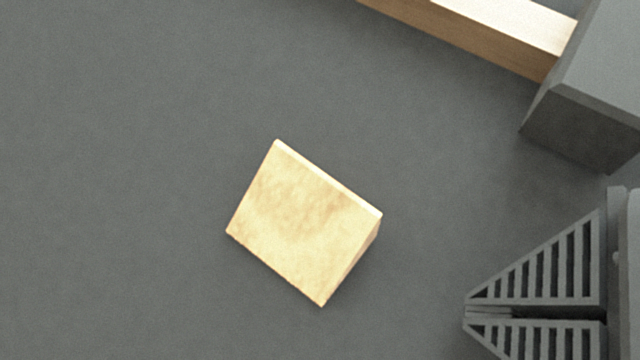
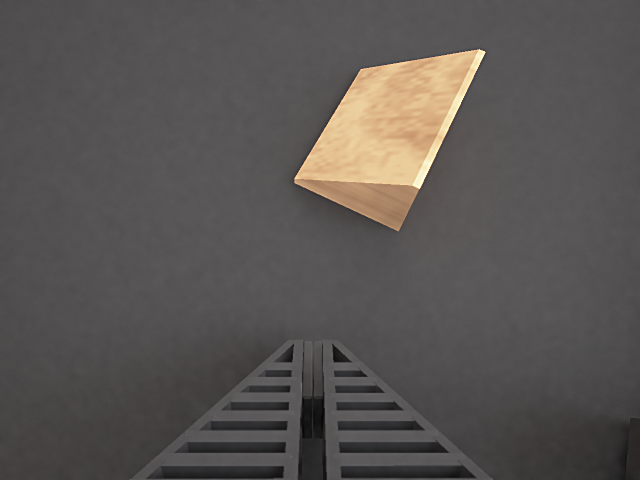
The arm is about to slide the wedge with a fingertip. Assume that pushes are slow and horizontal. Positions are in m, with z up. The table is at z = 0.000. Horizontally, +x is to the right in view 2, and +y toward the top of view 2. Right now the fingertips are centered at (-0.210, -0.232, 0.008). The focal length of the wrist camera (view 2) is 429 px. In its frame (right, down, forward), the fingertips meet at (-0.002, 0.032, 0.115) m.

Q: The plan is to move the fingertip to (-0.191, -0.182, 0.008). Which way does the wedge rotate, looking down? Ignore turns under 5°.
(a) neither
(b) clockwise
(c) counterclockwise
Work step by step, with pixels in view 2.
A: The push goes from (312, 360) to (376, 192).
In view 2, it goes mostly up.
The center of mass is at (396, 135). Projected to the push's height, it's at (395, 139).
The push's line passes through the center of mass.
Pushing up, through the center of mass, slides it with almost no turn.
Answer: a
